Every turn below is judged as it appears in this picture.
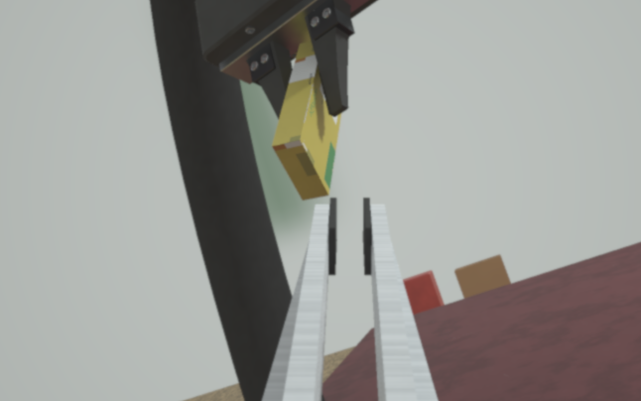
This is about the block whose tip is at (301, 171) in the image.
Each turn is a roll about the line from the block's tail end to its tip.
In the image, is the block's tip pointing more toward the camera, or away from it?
toward
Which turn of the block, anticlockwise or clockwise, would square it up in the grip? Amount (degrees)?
20° anticlockwise
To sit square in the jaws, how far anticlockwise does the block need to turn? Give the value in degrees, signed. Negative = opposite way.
20
